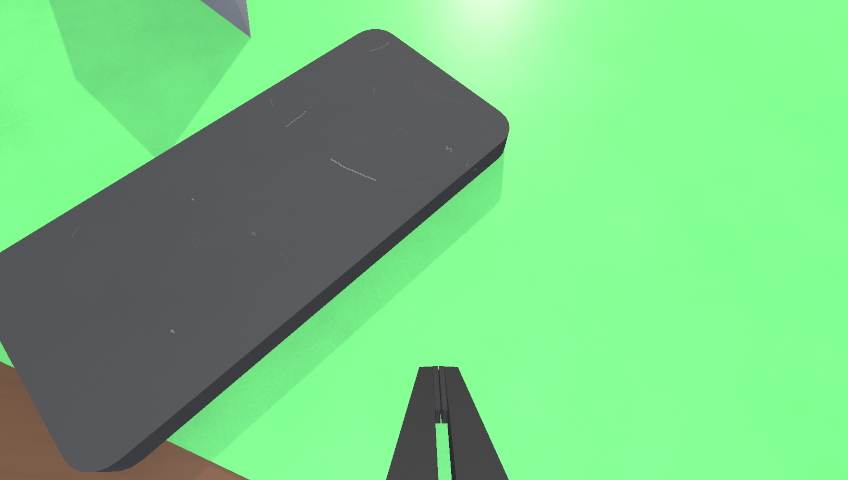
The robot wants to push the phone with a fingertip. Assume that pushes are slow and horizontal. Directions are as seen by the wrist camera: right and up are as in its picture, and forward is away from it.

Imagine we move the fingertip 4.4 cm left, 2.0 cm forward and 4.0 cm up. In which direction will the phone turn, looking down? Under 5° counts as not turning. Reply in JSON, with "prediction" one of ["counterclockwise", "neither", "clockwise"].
{"prediction": "neither"}

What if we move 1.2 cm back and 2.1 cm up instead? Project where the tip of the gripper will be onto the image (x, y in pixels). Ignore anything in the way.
[439, 299]
